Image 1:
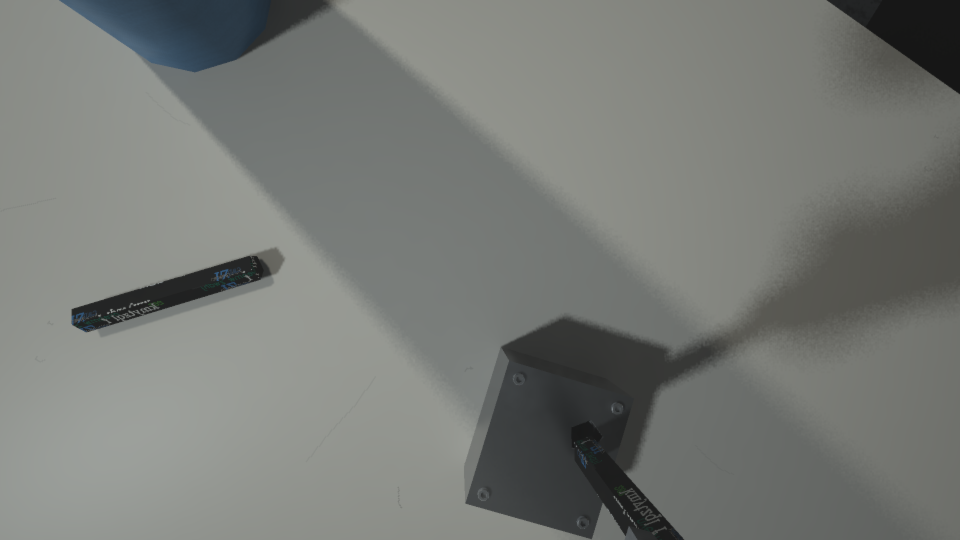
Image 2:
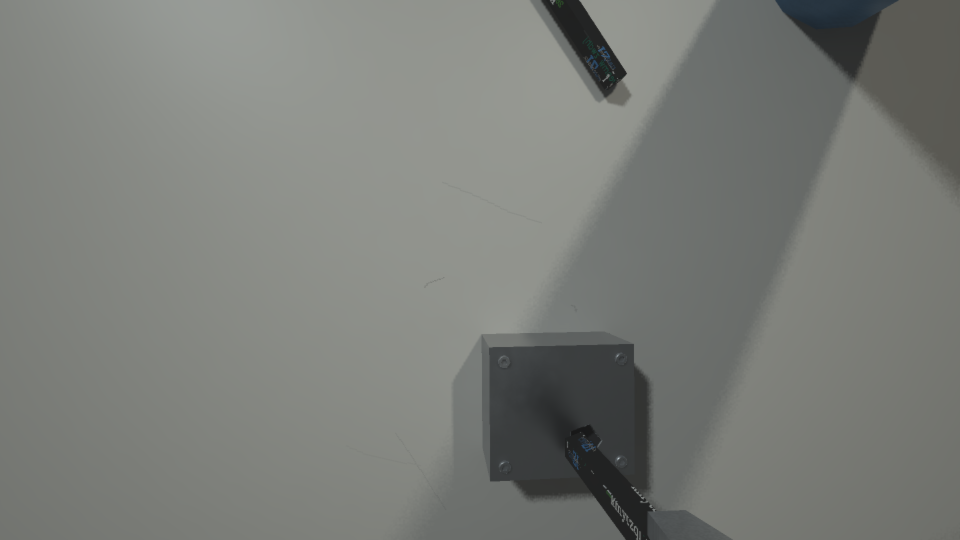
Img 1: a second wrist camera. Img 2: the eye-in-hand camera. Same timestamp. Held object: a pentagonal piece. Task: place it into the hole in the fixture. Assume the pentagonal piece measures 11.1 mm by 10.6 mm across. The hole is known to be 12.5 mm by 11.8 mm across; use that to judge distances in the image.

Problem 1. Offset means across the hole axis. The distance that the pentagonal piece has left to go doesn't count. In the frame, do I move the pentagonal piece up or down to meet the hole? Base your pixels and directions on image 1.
up
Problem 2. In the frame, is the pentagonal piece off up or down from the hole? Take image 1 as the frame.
down
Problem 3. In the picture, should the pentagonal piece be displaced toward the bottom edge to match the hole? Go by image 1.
No
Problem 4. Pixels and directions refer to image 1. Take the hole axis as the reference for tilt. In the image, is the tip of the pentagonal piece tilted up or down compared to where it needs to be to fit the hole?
down
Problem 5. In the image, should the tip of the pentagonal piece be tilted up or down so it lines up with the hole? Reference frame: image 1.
up
